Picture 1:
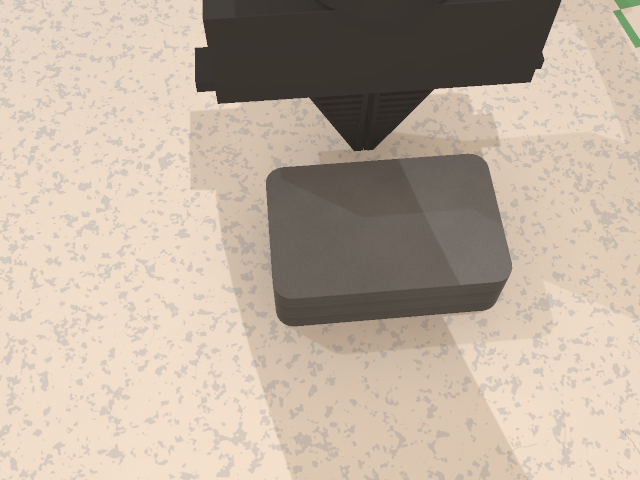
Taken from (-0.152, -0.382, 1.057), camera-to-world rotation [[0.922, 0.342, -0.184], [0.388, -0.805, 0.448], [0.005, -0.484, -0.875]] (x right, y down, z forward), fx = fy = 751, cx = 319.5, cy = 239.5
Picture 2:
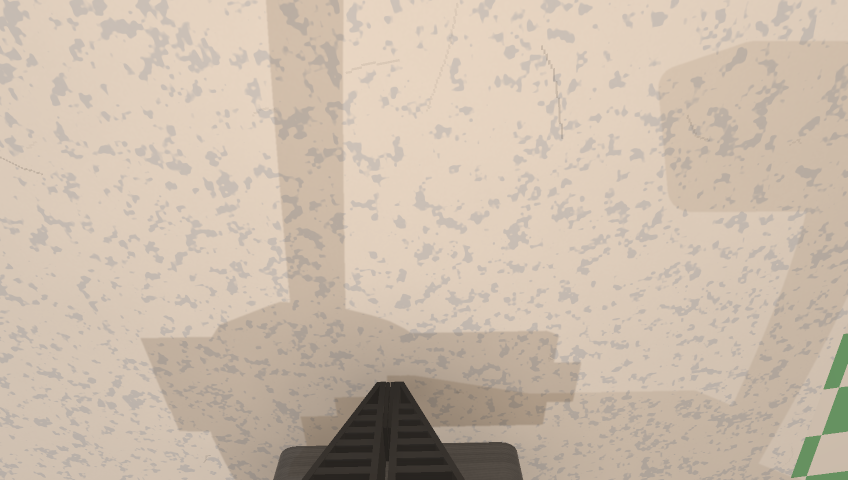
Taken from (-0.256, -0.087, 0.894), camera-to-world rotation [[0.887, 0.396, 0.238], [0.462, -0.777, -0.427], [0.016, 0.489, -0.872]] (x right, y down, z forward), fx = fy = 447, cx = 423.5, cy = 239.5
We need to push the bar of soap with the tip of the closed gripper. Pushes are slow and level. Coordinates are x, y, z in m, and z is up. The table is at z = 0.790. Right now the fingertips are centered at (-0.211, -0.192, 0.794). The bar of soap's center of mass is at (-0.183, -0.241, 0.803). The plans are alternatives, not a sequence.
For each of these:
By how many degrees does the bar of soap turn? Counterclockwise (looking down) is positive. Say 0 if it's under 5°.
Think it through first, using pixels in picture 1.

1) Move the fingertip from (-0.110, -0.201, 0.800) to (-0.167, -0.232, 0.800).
Center of mass: (382, 238)
Path: (591, 223) to (430, 236)
Looking along the push, its line passes 0.001 m right of the center of mass.
That leaves almost no lever to turn it.
Answer: 0

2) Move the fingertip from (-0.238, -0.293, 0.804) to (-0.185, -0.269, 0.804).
Center of mass: (382, 238)
Path: (195, 301) to (353, 297)
Looking along the push, its line passes 0.025 m right of the center of mass.
Pushing on the right turns it counterclockwise.
Answer: 17

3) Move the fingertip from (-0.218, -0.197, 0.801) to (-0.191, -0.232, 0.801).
Center of mass: (382, 238)
Path: (342, 128) to (373, 216)
The line of the push goes through the center of mass.
That leaves almost no lever to turn it.
Answer: 0
